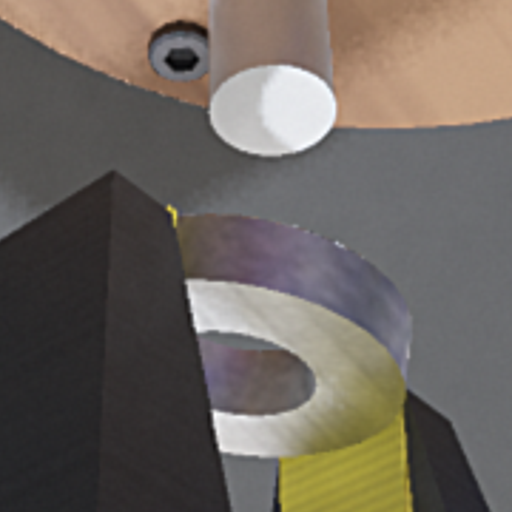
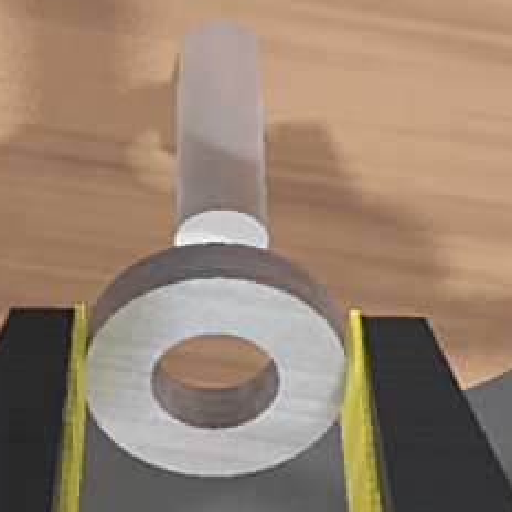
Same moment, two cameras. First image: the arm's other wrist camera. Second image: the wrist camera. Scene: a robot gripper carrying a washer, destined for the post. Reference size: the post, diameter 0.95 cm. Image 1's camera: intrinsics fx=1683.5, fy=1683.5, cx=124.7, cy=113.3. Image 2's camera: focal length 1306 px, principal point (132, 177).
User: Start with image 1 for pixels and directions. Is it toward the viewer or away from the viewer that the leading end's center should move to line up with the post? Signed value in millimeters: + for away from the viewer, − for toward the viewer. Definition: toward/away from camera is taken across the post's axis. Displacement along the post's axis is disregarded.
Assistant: -3.5
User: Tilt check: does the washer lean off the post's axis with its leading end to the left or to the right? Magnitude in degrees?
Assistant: 9° right
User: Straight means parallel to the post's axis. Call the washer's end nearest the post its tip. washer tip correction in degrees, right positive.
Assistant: -9
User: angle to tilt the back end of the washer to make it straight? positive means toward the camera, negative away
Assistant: +7°
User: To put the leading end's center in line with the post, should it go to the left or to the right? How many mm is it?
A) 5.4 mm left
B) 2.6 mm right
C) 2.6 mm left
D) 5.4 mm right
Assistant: B
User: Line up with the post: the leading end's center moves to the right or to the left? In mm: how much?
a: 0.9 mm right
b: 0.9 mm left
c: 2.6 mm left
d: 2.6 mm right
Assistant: d
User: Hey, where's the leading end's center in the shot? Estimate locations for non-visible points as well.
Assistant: (243, 308)
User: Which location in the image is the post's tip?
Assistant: (272, 111)
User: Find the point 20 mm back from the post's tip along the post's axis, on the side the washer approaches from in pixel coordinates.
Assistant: (281, 320)
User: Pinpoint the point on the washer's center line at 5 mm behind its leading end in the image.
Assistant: (233, 369)
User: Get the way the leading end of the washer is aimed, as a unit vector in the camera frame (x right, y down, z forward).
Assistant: [0.18, -0.78, 0.60]
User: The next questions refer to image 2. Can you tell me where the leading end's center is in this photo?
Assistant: (213, 342)
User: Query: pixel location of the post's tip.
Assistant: (221, 241)
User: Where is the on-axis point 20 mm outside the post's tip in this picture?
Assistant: (224, 404)
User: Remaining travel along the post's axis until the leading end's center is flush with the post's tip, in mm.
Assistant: 16.1 mm
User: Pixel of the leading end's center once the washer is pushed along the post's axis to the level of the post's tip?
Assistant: (212, 213)
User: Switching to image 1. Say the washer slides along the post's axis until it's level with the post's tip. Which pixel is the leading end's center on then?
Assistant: (239, 144)
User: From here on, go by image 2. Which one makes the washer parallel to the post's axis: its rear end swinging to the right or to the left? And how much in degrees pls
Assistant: 1° left
